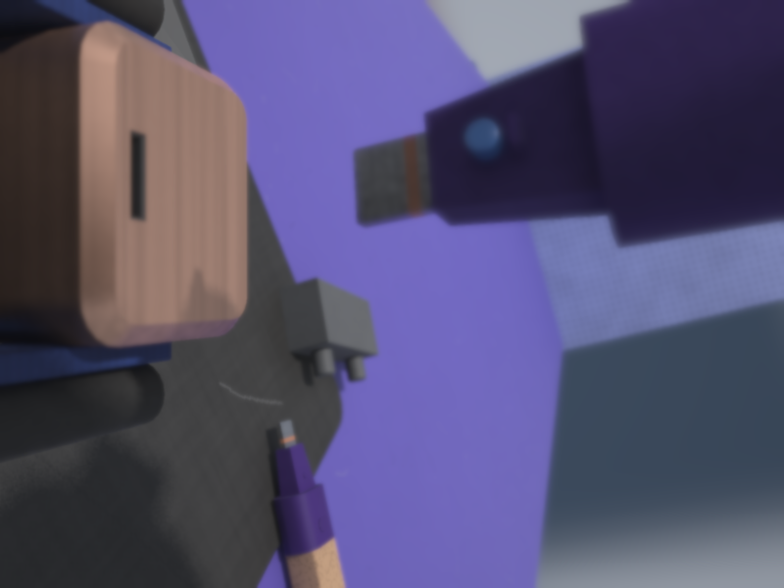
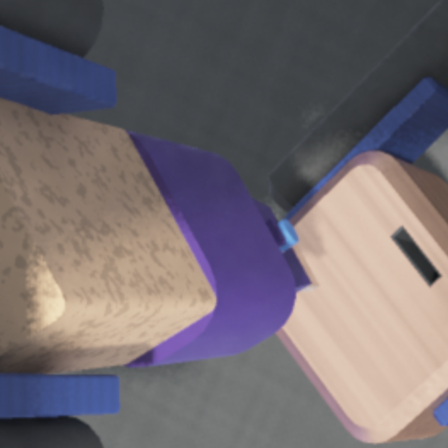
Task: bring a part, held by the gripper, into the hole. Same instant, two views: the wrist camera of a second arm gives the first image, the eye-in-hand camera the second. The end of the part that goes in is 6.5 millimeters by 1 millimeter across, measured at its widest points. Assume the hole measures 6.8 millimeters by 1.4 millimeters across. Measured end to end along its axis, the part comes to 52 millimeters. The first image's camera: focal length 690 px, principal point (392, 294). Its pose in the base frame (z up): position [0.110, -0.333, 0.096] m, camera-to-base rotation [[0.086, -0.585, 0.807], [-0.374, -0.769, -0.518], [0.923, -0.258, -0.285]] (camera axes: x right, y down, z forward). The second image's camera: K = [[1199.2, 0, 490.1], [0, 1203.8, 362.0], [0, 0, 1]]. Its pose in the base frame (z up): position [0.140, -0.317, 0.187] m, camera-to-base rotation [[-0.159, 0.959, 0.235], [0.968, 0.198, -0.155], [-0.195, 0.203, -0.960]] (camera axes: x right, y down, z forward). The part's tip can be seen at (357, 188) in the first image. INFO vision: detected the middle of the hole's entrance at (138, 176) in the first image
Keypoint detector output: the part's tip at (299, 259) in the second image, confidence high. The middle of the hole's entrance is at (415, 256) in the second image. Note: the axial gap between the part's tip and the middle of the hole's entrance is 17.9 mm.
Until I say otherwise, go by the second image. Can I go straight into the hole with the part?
No. Swing the part's rear end 2 deg up in the image and 9 deg away from the camera, pivoting on its tip. Turn it 11 deg counterclockwise, as seen from its rear end. Move the part 2.9 mm up in the image and 3.8 mm toward the camera. Then guide it straight in.
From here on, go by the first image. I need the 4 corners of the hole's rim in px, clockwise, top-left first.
(132, 133), (143, 137), (143, 218), (132, 216)
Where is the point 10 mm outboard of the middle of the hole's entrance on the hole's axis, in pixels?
(242, 169)
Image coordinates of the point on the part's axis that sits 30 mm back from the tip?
(771, 94)
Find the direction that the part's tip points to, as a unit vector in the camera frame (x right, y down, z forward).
[-0.91, 0.15, 0.38]
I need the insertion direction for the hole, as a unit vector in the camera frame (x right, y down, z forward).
[-0.94, 0.00, 0.33]
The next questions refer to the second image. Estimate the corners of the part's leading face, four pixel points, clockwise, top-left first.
(278, 232), (287, 226), (320, 286), (311, 291)
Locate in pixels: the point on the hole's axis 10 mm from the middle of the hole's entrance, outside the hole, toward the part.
(376, 246)
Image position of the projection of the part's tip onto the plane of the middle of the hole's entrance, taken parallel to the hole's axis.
(379, 275)
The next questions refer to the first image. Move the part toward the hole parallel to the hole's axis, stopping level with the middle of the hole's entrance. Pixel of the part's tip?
(172, 198)
